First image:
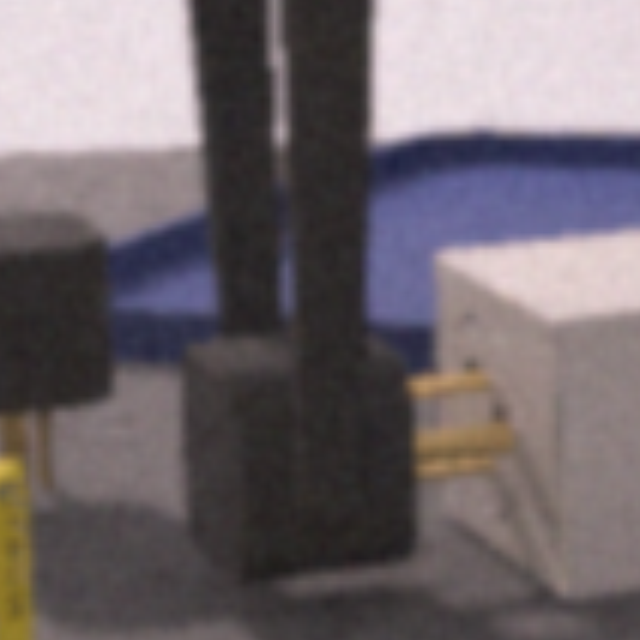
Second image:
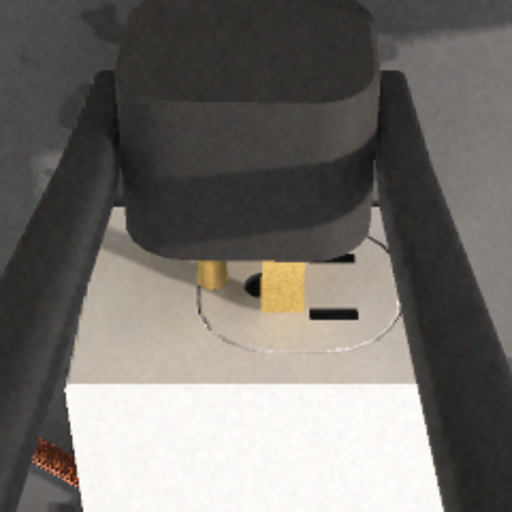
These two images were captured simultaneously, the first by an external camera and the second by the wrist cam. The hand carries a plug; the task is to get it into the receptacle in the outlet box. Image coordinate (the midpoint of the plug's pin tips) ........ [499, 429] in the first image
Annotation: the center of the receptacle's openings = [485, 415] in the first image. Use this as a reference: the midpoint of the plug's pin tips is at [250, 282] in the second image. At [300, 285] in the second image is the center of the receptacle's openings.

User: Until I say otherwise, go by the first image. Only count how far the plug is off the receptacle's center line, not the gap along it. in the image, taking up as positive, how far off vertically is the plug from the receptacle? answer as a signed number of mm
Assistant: -2.3 mm

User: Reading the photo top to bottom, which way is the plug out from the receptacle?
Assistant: Toward the bottom

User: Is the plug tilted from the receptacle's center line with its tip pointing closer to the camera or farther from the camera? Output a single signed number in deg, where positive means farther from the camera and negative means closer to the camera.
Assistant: -1

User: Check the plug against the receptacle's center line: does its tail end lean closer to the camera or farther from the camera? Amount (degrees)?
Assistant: 1° farther

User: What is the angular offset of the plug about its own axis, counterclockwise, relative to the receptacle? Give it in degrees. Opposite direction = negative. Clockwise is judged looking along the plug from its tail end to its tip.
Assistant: 0

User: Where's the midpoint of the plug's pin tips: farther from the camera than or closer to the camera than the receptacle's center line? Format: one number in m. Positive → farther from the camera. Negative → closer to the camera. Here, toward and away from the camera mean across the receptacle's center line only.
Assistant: -0.0075

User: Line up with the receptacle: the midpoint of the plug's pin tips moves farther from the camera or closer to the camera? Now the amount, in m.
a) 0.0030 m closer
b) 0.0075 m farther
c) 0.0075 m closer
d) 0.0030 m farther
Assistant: b
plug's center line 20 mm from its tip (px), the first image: [368, 445]
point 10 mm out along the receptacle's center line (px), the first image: [421, 423]
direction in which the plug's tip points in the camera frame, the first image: [0.90, -0.07, 0.43]
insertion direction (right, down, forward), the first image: [0.89, -0.07, 0.45]
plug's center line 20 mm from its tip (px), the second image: [249, 180]
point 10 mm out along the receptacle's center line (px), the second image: [300, 235]
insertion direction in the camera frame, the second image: [0.00, 0.83, 0.56]
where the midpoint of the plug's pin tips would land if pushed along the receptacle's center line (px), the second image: [250, 283]
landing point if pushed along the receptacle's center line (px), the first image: [501, 429]
